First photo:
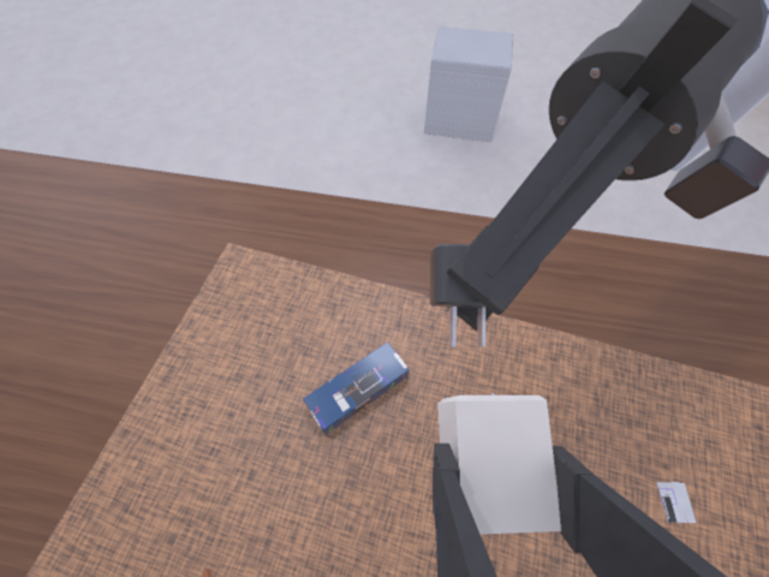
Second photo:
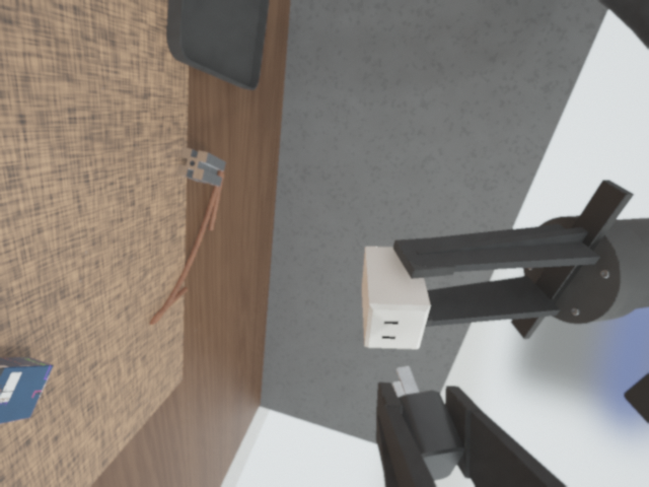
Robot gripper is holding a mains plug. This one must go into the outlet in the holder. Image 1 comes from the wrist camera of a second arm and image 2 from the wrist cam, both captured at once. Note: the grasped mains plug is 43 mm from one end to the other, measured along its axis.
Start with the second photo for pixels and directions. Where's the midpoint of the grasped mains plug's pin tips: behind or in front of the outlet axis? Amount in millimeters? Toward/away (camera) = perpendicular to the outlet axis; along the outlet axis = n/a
Behind, 8.2 mm
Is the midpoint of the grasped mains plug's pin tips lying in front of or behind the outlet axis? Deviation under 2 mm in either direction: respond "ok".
Behind
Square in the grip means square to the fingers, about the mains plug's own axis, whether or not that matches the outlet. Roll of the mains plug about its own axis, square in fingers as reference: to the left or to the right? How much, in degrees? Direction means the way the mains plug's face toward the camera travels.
0 degrees
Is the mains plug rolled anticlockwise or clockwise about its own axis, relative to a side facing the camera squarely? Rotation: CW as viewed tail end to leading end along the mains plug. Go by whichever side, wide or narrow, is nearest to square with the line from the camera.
Clockwise
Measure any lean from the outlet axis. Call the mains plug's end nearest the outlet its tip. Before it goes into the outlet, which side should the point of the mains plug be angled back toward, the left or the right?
It should be angled back toward the right.
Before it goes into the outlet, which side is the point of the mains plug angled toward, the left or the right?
It's angled toward the left.
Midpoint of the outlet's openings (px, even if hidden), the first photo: [485, 397]
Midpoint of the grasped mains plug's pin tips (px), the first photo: [467, 346]
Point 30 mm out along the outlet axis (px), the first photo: [479, 328]
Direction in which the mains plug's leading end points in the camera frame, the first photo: [-0.02, 1.00, -0.09]
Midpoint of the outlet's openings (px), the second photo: [389, 330]
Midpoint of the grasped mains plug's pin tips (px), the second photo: [400, 374]
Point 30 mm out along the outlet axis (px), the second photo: [396, 383]
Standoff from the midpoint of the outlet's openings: 21.0 mm
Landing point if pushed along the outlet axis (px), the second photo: [395, 339]
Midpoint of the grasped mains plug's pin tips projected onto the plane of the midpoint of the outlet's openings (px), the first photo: [470, 397]
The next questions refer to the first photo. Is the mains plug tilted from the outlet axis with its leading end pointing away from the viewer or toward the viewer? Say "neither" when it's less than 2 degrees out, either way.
Away
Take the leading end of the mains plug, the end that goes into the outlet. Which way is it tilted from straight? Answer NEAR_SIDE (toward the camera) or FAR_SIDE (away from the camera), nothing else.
FAR_SIDE
